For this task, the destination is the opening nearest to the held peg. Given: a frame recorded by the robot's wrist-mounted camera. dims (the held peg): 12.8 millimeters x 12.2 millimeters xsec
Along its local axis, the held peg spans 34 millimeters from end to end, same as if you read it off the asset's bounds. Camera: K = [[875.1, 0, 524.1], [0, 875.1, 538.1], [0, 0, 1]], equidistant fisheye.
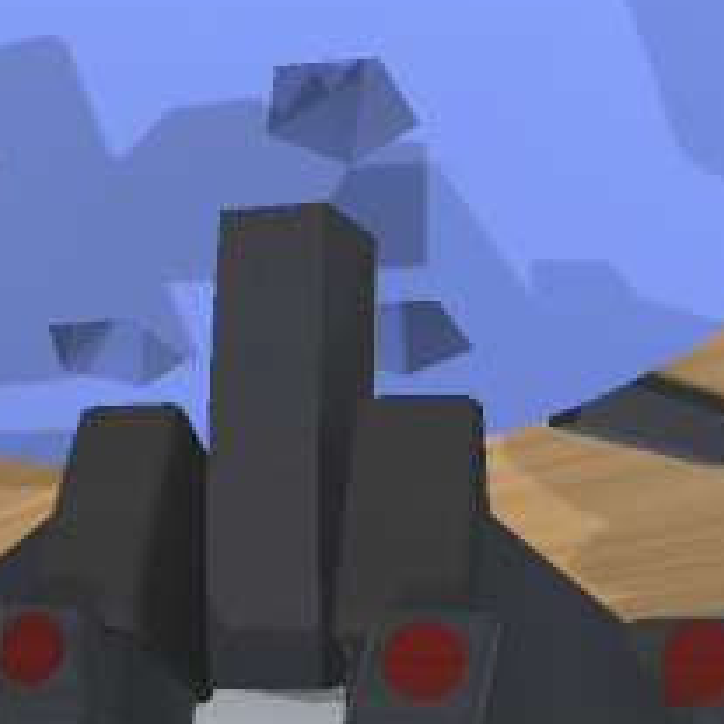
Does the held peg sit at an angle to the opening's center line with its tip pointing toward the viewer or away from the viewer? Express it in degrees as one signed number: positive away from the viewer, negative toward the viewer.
-14

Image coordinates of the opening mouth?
[338, 111]

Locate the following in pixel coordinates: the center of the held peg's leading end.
[291, 233]

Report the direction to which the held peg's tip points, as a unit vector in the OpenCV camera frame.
[-0.02, -1.00, 0.05]

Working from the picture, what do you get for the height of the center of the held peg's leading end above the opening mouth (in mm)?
13.4

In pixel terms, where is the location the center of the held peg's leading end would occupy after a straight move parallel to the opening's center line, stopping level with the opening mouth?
[312, 112]
